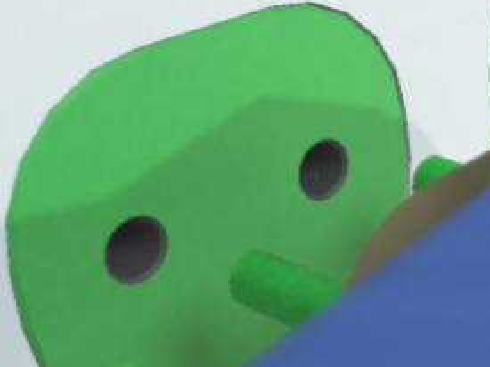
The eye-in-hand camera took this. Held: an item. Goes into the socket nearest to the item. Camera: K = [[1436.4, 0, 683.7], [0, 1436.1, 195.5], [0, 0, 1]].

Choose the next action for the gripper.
Turn the item 3 deg clockwise, as seen from its tail end. Shift the item 1.8 mm toward the bottom of the picture and 1.2 mm nearer to the camera. Then slide it straight in.
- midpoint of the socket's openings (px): [235, 207]
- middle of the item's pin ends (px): [342, 223]
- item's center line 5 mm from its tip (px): [387, 240]
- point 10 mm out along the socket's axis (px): [315, 238]
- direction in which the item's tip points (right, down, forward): [-0.82, -0.26, 0.52]
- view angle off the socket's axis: 41 deg
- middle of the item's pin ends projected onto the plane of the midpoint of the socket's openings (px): [254, 191]
